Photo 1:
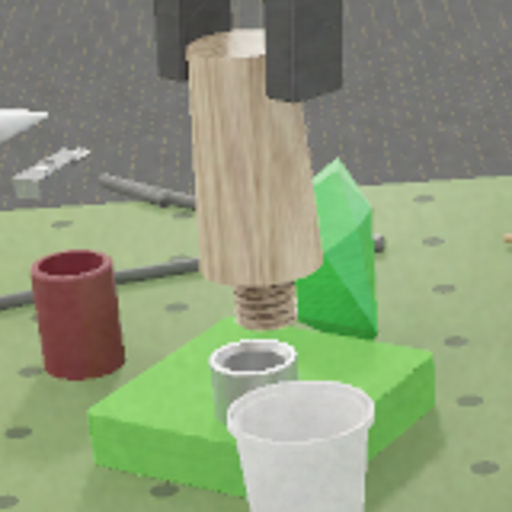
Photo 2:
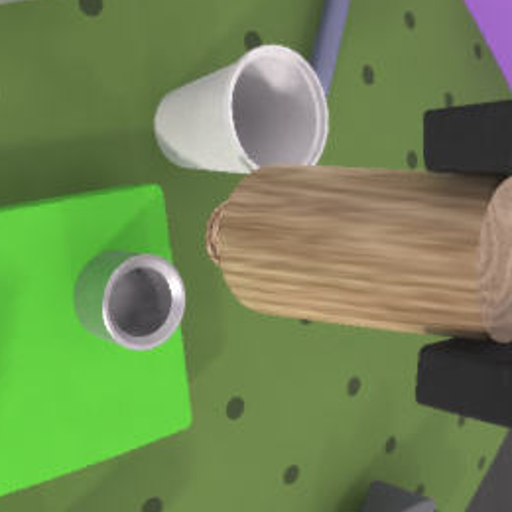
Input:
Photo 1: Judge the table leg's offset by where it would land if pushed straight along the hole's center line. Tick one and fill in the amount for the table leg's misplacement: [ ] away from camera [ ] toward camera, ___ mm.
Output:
Toward camera, 19.4 mm
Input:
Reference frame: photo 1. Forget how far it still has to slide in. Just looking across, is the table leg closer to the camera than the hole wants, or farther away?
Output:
closer
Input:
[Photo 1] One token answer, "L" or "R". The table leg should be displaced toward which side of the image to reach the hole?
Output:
L
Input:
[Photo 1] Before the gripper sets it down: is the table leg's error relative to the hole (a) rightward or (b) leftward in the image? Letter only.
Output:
a
